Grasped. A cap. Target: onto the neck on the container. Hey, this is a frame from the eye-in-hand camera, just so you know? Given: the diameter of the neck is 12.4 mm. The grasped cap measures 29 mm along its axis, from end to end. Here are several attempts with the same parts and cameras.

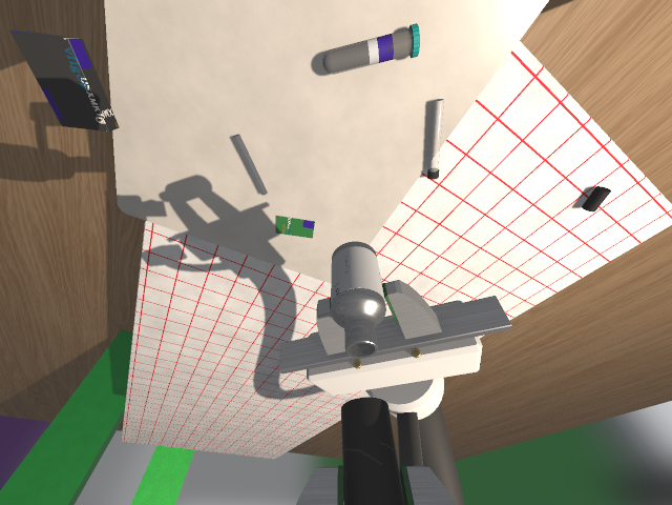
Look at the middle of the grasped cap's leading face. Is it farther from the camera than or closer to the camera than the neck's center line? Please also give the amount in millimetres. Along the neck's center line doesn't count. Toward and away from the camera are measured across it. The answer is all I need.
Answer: 5 mm farther
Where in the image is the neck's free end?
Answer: (361, 350)
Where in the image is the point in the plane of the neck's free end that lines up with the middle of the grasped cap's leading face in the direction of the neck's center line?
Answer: (360, 357)

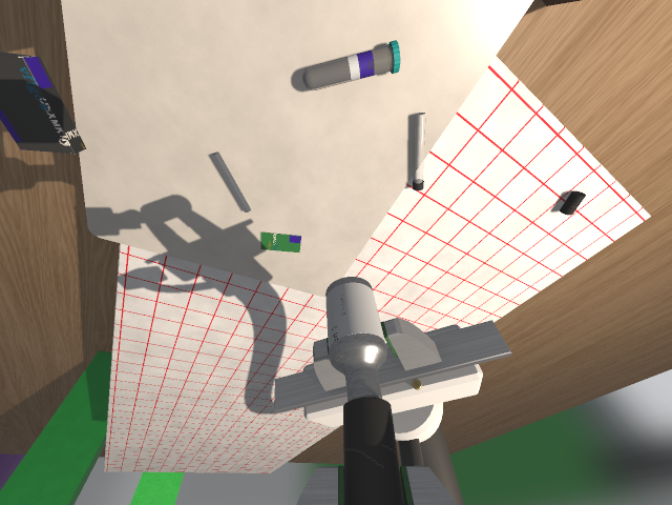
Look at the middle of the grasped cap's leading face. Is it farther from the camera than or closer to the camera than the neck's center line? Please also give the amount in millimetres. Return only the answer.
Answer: 4 mm closer
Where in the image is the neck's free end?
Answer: (365, 402)
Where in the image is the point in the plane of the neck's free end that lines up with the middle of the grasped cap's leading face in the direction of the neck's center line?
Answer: (365, 398)

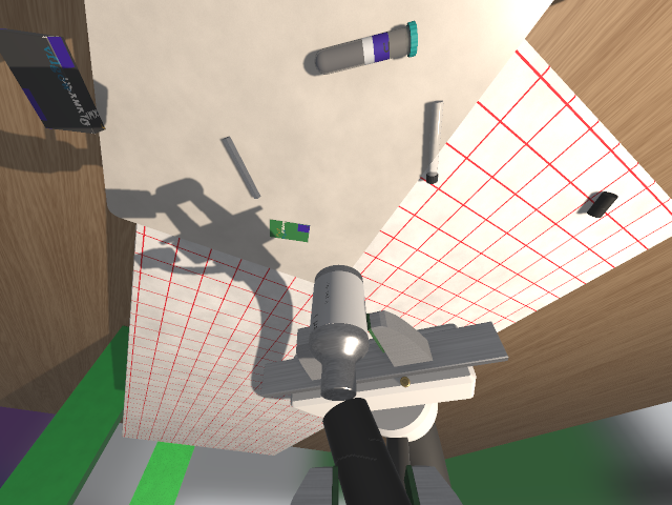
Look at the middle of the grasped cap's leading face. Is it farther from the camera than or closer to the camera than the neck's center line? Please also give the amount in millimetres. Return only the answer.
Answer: 3 mm farther
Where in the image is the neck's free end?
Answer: (338, 394)
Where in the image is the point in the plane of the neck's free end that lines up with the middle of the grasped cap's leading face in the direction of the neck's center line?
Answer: (344, 398)

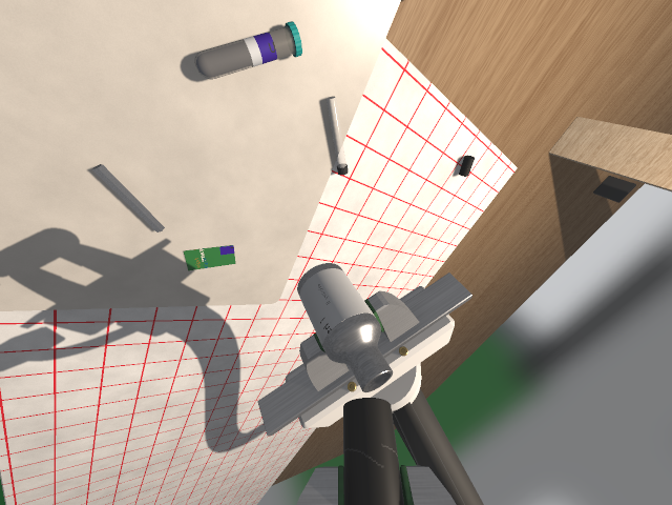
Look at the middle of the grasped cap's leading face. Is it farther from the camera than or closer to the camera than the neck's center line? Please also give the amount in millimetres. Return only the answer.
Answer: 3 mm farther
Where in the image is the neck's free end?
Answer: (378, 382)
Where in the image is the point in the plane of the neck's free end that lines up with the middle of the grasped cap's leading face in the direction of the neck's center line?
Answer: (361, 395)

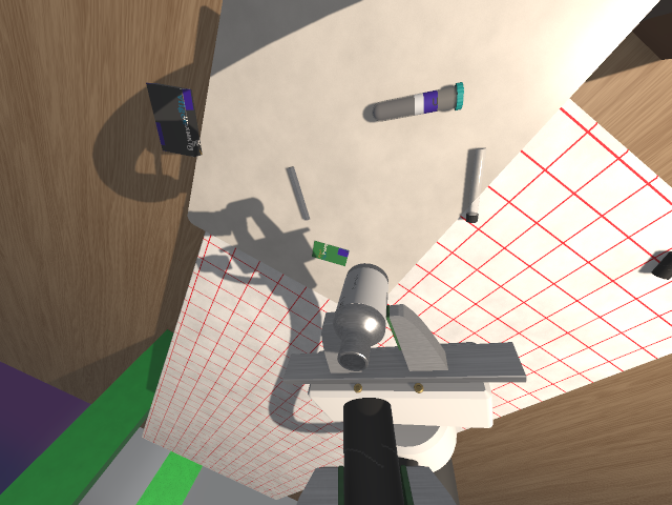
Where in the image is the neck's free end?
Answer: (352, 362)
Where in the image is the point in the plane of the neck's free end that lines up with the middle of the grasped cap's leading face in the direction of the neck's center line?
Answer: (371, 365)

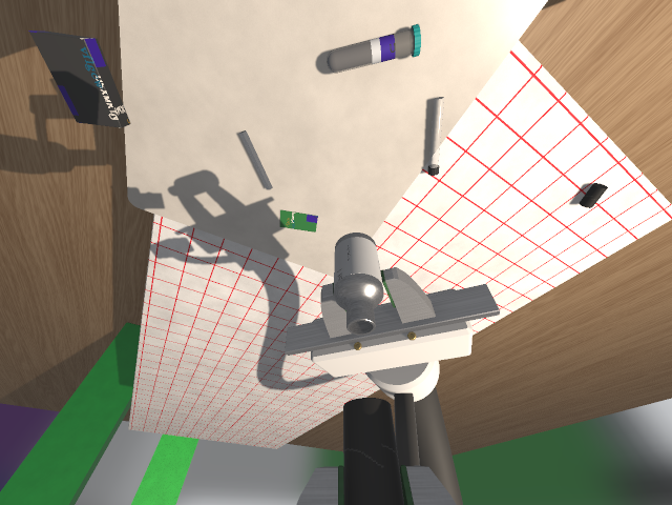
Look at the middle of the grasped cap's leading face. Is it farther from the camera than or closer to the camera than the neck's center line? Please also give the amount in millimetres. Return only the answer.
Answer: 0 mm
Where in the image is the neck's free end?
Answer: (361, 327)
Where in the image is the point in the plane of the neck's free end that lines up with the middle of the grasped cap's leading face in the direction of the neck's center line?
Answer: (361, 327)

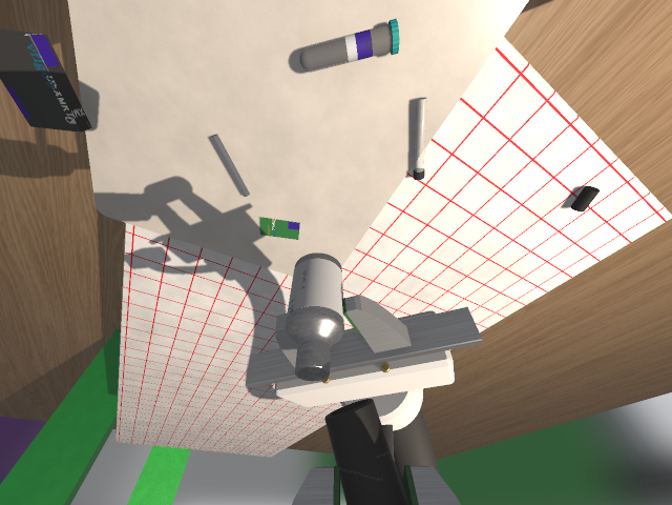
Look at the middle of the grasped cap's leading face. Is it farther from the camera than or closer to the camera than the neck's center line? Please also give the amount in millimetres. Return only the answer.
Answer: 3 mm closer
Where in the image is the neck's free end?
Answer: (312, 374)
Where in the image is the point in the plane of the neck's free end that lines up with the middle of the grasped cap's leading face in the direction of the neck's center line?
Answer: (347, 370)

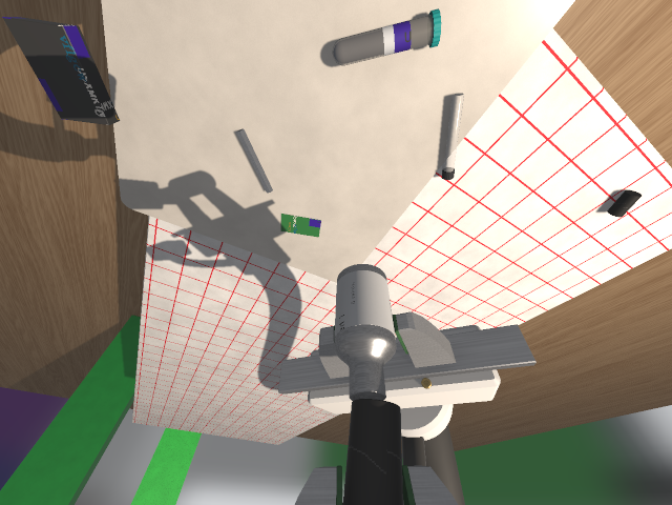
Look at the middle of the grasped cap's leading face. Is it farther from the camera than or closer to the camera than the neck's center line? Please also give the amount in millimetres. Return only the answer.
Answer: 1 mm farther
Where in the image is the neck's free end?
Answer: (367, 398)
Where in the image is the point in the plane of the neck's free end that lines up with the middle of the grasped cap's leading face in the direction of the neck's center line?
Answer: (375, 399)
